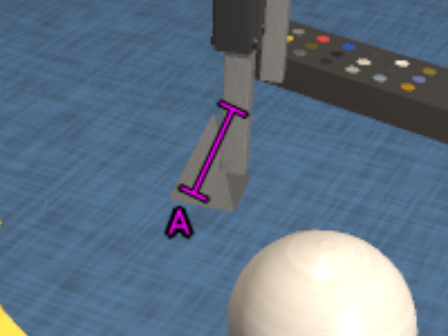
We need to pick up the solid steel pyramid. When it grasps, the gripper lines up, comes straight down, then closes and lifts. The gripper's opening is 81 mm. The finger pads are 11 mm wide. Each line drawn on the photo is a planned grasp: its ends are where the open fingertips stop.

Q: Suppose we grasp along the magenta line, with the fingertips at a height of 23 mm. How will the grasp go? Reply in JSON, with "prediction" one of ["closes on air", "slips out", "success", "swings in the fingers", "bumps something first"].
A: {"prediction": "success"}
